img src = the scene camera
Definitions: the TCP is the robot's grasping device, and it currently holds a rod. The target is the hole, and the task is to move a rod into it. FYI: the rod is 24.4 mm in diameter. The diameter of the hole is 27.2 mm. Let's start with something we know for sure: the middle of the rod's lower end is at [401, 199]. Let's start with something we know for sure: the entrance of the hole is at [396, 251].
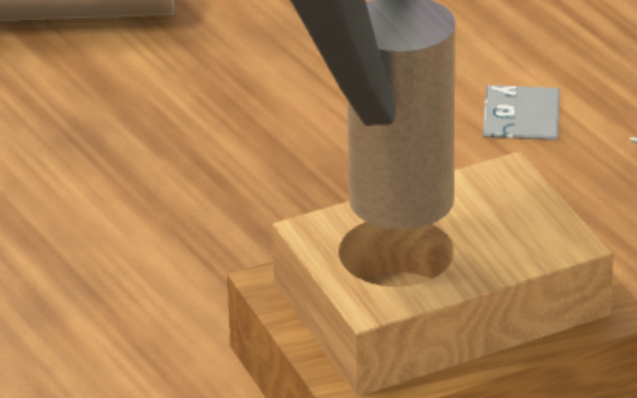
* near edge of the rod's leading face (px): [401, 229]
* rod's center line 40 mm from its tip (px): [400, 51]
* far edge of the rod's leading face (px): [401, 170]
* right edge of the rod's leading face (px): [454, 198]
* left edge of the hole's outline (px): [338, 251]
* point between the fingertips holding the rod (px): [395, 76]
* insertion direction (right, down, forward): [-0.02, 0.84, 0.55]
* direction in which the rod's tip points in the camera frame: [-0.01, 0.86, 0.51]
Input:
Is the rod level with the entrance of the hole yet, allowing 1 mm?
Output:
no
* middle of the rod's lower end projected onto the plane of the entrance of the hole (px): [401, 252]
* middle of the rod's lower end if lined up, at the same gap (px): [396, 197]
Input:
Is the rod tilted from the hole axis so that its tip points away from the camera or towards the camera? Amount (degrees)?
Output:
towards, 2 degrees
